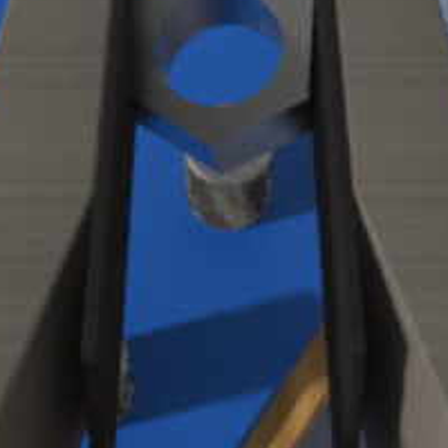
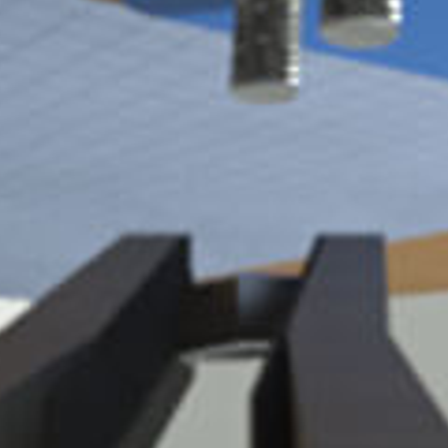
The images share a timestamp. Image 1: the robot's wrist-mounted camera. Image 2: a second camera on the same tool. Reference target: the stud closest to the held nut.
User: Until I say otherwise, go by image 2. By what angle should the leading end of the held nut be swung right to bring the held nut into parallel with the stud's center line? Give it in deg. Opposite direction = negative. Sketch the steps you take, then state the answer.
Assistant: Leading end at [245, 286]
10 mm back along its center line: [249, 386]
If it were straight, that would be at [239, 387]
The difference has a component of 10.4 px right
At about 10.21 px/mm, that's 10.4 / 10.21 = 1.0 mm
Its tail end leans asin(1.0 / 10) = 6° that way, so its leading end points left
Answer: 6
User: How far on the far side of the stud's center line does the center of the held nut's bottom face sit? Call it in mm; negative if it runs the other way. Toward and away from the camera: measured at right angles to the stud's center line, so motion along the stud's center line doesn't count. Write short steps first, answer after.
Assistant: Image 2: leading end at [245, 286], stud at [263, 95]
Image 1: leading end at [229, 80], stud at [228, 143]
Let g be the gap along the axis, d the offset away from image 2's camera, and s the offset to the right in image 2
s ≈ -0.6 mm
In image 2 it looks 19.7 mm out along the axis: 0.95 g + 0.31 d = 19.7
In image 1 it looks 4.6 mm out along the axis: 0.36 g + 0.92 d + 0.16 s = 4.6
Solving: g = 21.9 mm, d = -3.5 mm
Answer: -3.5
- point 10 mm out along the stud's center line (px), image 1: [229, 99]
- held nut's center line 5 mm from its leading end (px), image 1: [221, 55]
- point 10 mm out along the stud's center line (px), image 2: [257, 182]
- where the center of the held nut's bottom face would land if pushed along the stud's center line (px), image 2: [258, 85]
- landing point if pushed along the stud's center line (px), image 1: [228, 180]
